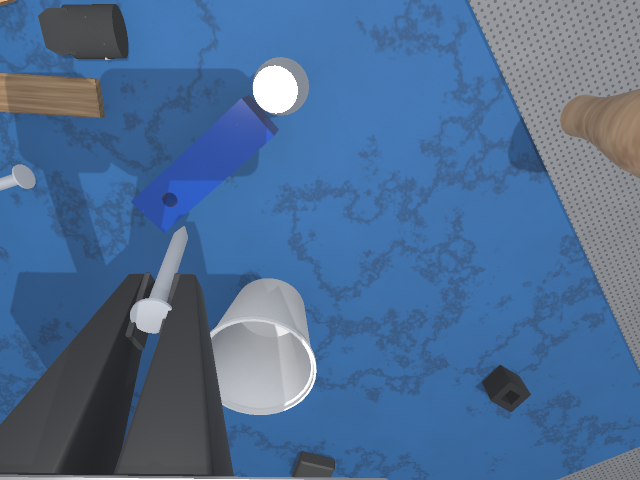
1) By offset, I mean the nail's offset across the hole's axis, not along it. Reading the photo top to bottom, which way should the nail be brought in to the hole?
Toward the top
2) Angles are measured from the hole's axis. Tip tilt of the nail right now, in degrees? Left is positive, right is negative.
+8°
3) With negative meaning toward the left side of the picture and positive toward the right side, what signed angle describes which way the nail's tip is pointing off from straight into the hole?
-8°
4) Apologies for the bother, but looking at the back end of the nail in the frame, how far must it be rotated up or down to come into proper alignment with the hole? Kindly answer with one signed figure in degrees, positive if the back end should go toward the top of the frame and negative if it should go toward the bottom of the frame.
+7°
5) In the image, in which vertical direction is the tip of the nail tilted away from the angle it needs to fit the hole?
Up
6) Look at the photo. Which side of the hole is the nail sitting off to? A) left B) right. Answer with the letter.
B
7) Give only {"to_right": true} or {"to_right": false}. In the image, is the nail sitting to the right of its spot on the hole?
{"to_right": true}
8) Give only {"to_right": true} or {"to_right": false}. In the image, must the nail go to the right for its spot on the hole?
{"to_right": false}
